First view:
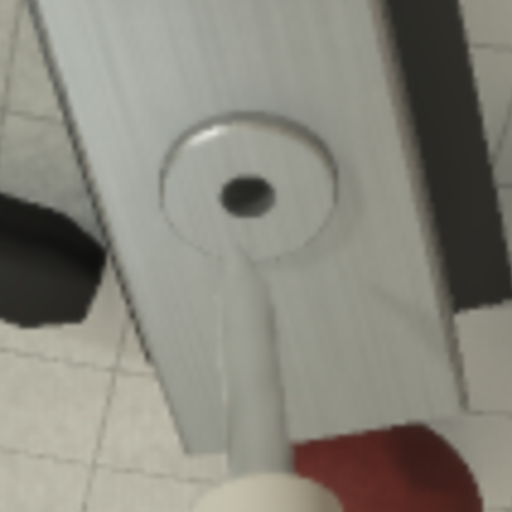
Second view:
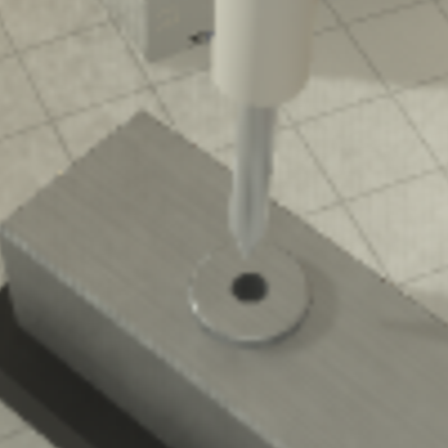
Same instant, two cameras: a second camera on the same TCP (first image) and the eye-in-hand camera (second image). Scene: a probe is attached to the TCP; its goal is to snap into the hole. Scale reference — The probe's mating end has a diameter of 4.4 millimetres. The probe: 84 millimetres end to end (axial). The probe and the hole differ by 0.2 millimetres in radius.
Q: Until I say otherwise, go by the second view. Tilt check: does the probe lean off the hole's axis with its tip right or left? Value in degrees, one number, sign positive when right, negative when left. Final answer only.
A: -2.9
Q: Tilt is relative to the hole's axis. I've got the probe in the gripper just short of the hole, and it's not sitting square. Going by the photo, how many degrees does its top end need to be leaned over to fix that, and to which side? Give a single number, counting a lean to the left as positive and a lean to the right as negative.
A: 2.9°
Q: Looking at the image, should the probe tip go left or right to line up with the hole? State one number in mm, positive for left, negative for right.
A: -0.5
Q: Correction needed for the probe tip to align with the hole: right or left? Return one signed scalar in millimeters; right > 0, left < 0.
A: 0.5
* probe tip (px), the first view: [239, 247]
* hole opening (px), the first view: [248, 197]
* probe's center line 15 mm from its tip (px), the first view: [250, 365]
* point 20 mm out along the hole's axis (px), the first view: [246, 346]
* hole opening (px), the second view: [250, 287]
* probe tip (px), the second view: [246, 258]
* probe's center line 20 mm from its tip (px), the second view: [254, 147]
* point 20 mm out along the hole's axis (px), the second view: [249, 189]
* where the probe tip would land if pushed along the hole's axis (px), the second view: [246, 291]
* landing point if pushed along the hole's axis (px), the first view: [240, 198]
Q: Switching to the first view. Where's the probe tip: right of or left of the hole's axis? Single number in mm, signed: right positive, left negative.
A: -0.7
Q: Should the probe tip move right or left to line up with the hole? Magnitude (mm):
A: right, 0.7 mm
